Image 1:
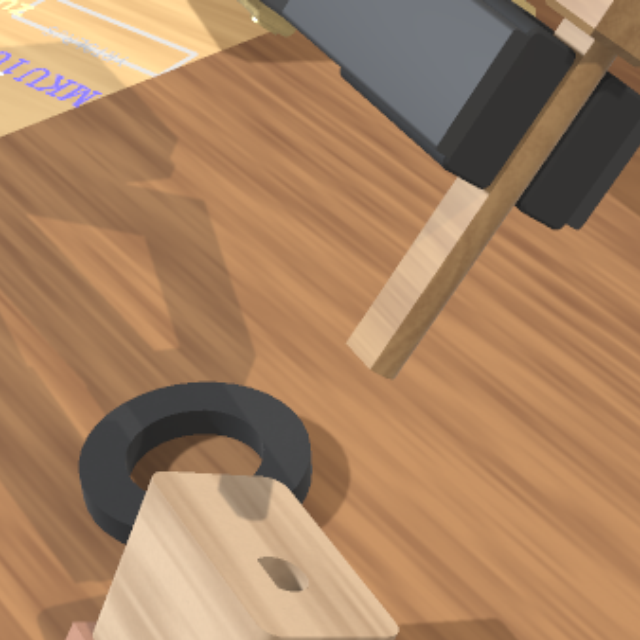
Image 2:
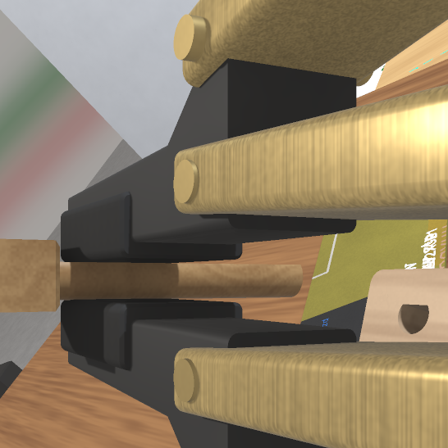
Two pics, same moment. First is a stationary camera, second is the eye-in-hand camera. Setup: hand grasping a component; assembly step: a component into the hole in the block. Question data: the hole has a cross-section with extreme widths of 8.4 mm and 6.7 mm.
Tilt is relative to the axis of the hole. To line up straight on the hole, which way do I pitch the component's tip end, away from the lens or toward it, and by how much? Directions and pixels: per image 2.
Toward the lens, 3°
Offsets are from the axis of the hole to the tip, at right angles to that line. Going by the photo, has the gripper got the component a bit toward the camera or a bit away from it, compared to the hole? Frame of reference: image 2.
A bit toward the camera, 1 mm.
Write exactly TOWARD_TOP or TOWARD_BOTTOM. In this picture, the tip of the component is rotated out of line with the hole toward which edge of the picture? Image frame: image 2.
TOWARD_TOP
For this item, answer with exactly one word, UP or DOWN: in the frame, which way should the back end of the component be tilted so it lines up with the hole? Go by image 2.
UP
